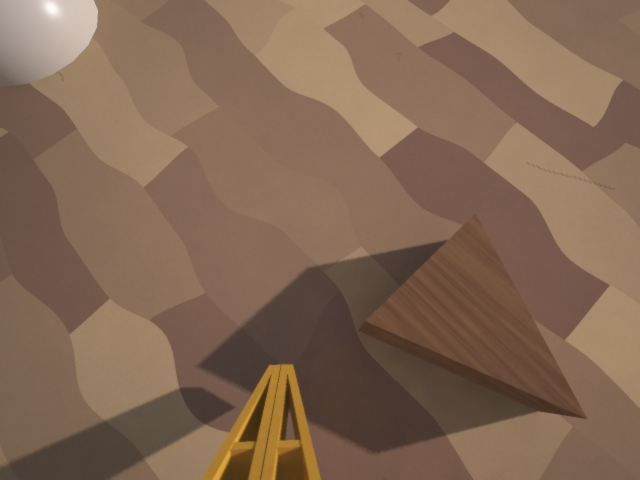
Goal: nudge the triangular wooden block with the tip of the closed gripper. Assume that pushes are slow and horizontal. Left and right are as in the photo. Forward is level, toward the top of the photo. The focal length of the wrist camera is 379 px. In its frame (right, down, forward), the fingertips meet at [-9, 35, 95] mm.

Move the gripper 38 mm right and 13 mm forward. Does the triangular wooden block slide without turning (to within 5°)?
No.

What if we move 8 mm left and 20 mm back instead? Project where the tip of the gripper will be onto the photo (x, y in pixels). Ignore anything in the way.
[246, 472]

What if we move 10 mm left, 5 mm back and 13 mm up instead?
[228, 405]
